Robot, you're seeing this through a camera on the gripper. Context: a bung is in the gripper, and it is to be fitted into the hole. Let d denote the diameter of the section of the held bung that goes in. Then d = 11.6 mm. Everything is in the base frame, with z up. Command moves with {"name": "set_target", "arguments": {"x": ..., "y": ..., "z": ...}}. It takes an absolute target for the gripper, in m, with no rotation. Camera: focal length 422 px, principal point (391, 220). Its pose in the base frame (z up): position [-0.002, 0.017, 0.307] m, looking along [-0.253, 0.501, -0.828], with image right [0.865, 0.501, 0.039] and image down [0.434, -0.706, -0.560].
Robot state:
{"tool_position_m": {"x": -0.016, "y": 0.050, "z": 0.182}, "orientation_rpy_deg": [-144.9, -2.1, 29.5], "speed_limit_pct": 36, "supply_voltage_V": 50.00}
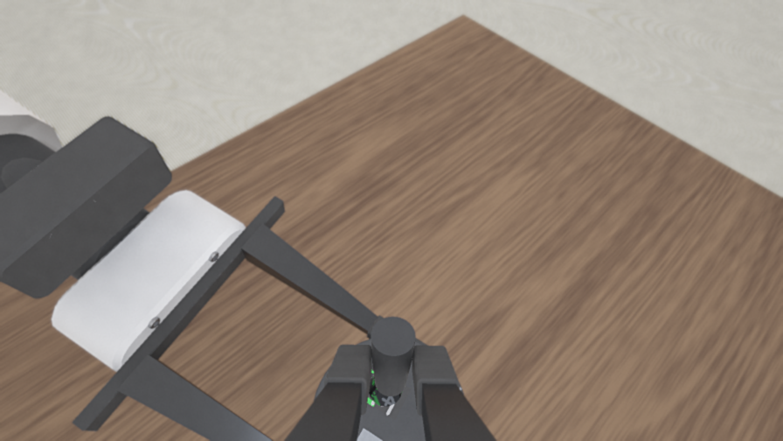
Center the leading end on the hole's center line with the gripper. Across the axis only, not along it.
{"name": "set_target", "arguments": {"x": -0.018, "y": 0.049, "z": 0.182}}
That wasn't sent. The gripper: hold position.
{"name": "set_target", "arguments": {"x": -0.016, "y": 0.050, "z": 0.182}}
